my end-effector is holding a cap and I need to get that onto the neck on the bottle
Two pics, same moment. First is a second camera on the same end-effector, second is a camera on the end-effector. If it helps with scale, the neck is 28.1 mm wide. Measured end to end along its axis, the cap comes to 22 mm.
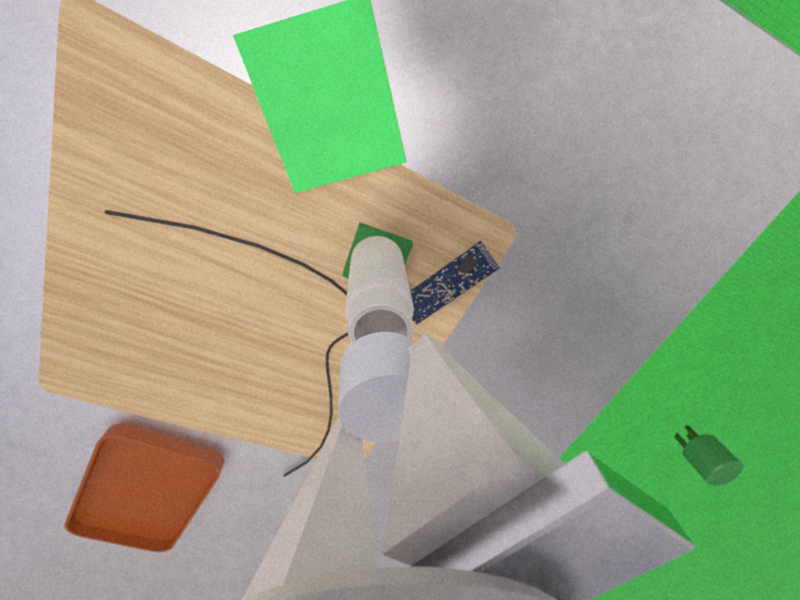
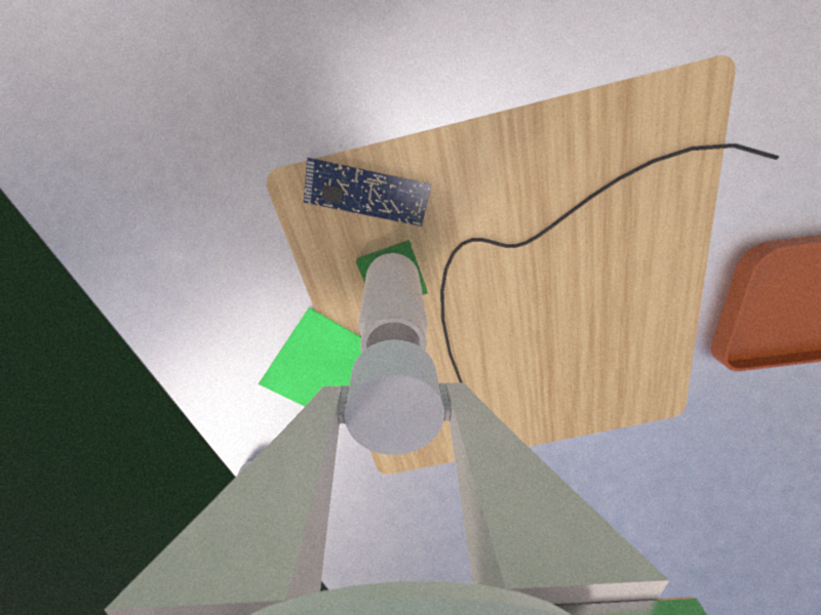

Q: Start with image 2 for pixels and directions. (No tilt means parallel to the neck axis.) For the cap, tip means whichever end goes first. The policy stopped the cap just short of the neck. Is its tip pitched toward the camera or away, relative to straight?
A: Its tip is pitched away from the camera.
